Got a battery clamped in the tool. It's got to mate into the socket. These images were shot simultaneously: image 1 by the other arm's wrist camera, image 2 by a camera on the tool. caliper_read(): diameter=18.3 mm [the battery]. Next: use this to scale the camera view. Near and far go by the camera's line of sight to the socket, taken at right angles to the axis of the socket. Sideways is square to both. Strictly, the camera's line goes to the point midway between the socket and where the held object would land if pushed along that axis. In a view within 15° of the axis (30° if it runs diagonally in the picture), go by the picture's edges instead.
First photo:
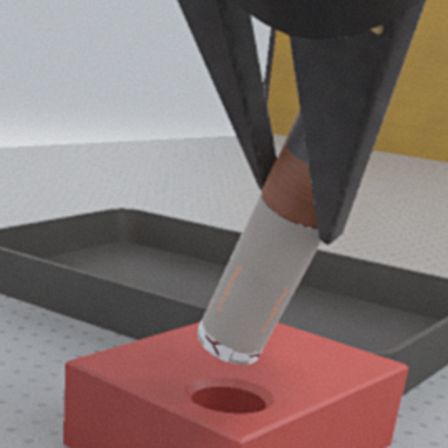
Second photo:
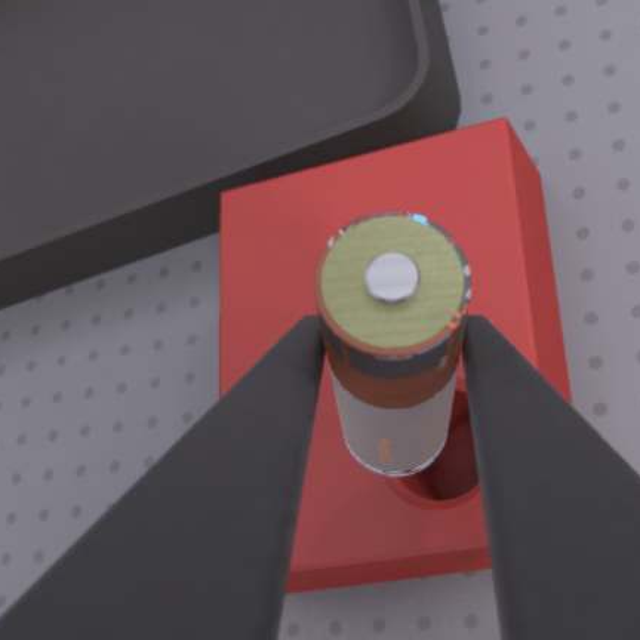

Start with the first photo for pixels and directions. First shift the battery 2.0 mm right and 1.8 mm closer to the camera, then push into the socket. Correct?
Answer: No. Swing the battery's back end 17 degrees left and 14 degrees farther from the camera, pivoting on its tip. Then make that move, and slide it straight in.
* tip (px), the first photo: [228, 343]
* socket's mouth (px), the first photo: [229, 394]
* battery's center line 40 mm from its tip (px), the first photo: [291, 217]
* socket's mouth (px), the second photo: [438, 441]
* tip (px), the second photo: [395, 424]
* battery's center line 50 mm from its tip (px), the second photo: [393, 325]
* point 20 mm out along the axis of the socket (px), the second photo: [397, 415]
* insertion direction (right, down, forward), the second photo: [0.37, 0.36, 0.85]
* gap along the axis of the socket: 14.3 mm
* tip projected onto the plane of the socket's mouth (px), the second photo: [424, 442]
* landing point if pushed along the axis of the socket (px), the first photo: [222, 391]
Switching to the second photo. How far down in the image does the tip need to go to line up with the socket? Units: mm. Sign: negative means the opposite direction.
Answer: -1.4
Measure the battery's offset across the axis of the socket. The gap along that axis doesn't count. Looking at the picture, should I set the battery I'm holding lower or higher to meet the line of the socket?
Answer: higher
